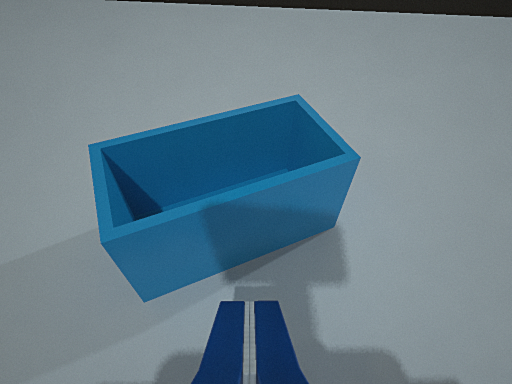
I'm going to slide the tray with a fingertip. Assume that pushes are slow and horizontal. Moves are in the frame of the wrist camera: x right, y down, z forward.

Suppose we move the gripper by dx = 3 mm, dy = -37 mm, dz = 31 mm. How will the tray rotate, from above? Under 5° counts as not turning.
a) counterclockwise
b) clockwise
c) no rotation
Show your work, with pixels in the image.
The push goes from (249, 328) to (257, 206).
In the image, it goes mostly up.
The center of mass is at (227, 196).
The push's line passes right of the center of mass.
Pushing up, right of the center of mass, turns it counterclockwise.
Answer: a

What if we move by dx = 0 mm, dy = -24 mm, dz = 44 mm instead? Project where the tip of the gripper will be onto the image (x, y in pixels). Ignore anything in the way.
(251, 232)

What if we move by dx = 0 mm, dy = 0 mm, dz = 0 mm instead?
(249, 328)

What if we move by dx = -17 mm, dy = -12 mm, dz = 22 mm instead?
(205, 270)
